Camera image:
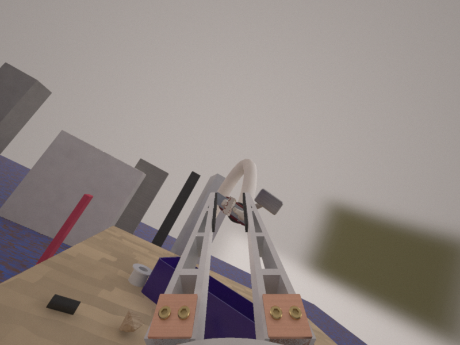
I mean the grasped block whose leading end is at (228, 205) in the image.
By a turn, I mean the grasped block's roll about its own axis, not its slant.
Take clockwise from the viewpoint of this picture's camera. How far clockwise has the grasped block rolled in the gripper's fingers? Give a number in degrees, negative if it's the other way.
-9

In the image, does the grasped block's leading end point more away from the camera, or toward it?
Toward

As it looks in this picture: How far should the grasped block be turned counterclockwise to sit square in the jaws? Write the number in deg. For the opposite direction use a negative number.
-9

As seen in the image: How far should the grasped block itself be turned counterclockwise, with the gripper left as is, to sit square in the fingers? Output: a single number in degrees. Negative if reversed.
-9
